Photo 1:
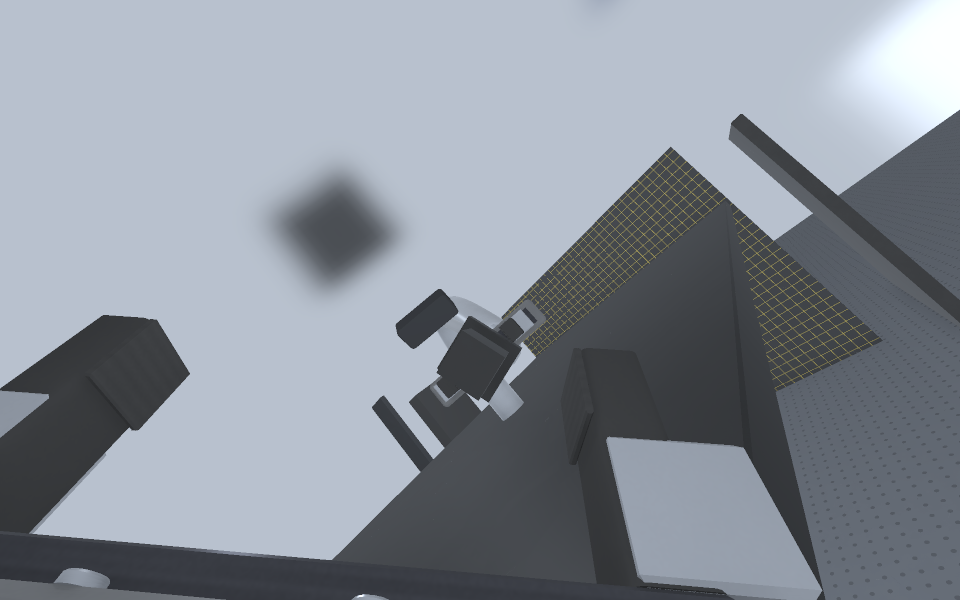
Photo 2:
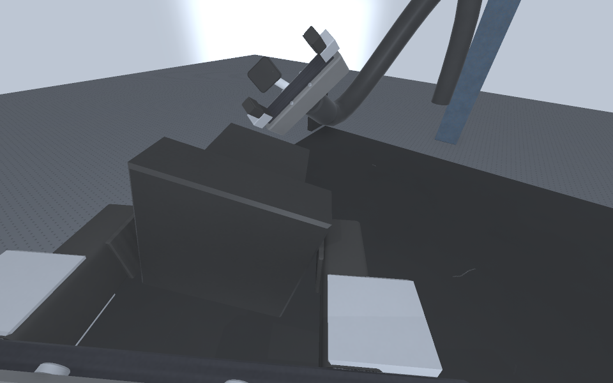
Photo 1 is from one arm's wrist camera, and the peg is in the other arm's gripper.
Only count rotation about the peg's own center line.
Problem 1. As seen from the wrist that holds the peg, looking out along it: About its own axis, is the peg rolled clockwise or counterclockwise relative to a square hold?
clockwise
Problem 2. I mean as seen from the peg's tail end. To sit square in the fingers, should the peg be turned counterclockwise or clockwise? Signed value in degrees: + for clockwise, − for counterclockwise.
-17
